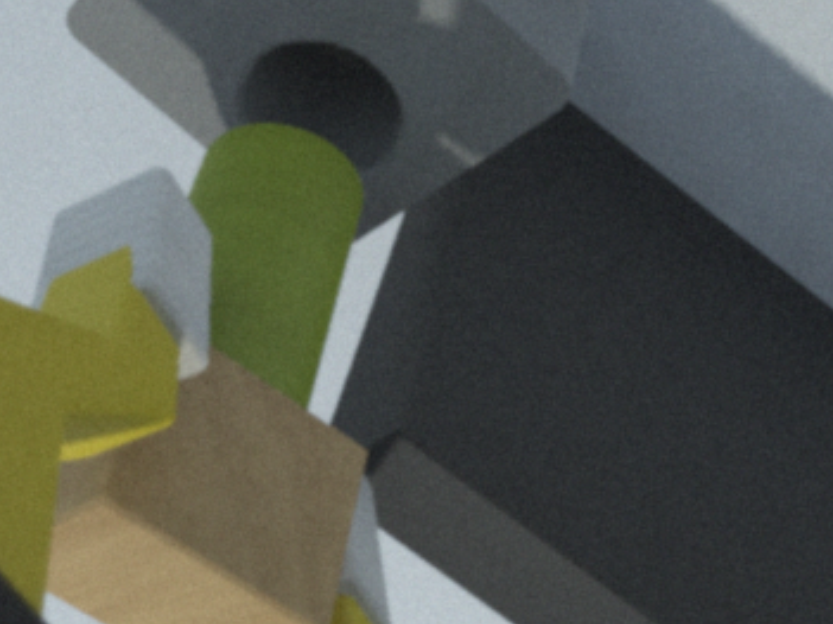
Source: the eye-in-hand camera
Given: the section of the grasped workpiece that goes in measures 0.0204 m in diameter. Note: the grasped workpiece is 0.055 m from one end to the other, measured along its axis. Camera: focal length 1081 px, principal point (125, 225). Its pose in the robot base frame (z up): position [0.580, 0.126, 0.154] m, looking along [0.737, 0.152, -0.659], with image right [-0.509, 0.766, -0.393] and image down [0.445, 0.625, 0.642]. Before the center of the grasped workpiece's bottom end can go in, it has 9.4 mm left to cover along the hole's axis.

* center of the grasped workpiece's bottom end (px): (280, 185)
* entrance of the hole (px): (318, 114)
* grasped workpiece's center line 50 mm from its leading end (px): (158, 549)
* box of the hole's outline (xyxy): [240, 44, 399, 179]
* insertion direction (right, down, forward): [0.39, -0.64, 0.66]
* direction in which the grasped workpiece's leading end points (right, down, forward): [0.32, -0.72, 0.61]
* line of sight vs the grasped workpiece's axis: 47°
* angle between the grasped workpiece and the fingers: 22°
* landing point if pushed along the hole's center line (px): (302, 140)
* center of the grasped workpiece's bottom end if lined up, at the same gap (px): (296, 159)
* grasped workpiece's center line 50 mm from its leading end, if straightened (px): (121, 514)

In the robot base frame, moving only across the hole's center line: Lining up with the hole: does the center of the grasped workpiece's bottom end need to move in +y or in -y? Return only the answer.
-y

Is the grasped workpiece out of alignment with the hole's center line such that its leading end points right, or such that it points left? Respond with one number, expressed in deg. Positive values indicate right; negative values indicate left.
-5

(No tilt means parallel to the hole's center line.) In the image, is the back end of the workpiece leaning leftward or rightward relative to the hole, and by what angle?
Rightward, 5°

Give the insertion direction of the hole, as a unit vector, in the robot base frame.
[0.00, 0.00, -1.00]

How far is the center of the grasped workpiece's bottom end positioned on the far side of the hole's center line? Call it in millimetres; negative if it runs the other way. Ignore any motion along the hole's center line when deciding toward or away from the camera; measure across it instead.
5.0

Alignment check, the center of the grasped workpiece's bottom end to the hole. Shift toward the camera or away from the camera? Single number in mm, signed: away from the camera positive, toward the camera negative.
-5.0

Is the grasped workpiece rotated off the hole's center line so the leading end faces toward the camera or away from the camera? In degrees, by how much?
toward, 4°

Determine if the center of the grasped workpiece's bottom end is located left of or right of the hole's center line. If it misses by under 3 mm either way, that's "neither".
neither

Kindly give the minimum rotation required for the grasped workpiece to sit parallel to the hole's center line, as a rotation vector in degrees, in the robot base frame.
[6, -2, 0]
